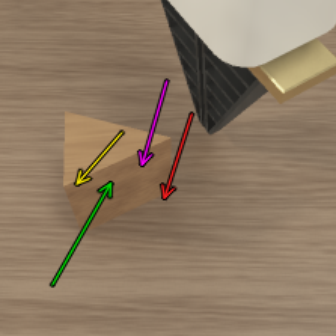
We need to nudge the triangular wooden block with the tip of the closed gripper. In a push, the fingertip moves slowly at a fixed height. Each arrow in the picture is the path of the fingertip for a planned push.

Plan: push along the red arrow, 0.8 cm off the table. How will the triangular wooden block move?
It slides, and turns clockwise by about 30° (seen from above).
